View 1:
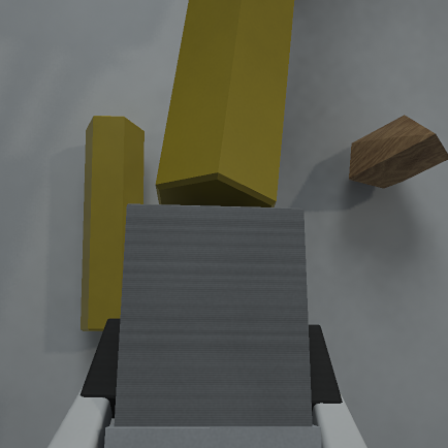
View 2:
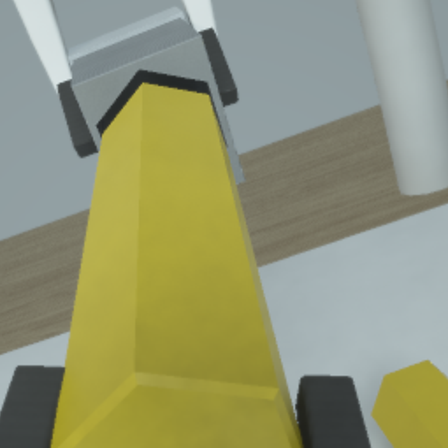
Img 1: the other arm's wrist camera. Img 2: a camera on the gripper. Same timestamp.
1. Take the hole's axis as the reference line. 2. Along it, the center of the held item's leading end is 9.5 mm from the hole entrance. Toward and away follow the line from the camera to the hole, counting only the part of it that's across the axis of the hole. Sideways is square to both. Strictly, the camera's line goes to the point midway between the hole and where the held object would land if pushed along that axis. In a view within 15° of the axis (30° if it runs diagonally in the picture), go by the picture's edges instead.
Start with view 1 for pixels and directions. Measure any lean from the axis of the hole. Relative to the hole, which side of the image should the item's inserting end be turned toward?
Right
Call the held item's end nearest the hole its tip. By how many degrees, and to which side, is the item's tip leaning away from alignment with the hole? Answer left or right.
6 degrees, left
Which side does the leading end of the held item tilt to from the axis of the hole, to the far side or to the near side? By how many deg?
3° to the near side
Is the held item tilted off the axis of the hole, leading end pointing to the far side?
No
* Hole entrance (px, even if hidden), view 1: (214, 242)
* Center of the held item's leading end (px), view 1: (214, 213)
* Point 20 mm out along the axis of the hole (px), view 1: (214, 183)
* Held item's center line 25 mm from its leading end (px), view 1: (223, 146)
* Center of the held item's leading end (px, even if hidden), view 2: (166, 143)
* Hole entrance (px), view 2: (163, 136)
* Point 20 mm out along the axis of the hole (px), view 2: (170, 152)
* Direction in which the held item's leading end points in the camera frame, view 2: [-0.05, -0.60, 0.80]
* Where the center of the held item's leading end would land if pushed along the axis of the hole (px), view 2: (163, 136)
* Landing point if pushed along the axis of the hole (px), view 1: (213, 242)
